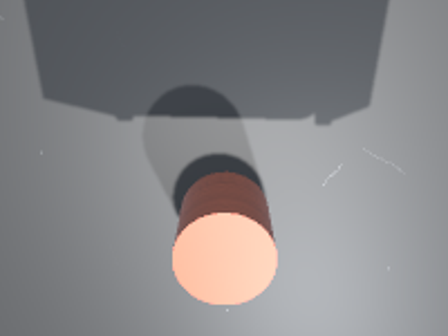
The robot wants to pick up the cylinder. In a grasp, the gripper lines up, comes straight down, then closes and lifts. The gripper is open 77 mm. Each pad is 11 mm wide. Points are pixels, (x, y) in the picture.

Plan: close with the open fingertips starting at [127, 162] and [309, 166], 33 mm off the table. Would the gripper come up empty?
Yes.
